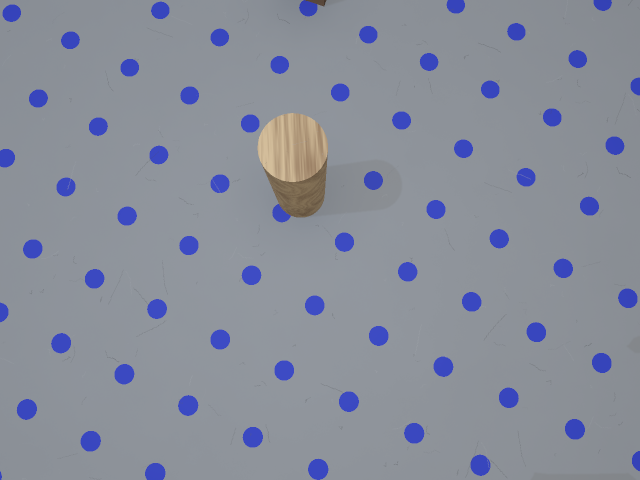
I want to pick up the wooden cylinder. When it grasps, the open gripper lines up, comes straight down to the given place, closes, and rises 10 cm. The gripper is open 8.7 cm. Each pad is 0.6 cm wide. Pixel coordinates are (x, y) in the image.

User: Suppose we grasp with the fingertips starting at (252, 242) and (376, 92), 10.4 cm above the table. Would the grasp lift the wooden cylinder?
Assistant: No
